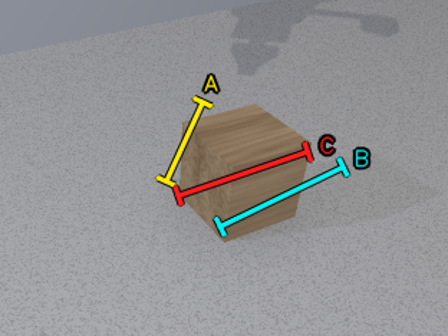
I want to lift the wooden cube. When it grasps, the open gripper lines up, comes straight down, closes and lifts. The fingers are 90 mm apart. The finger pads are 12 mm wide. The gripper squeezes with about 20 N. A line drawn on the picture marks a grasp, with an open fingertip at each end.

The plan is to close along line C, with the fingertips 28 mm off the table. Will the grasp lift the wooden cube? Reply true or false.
true
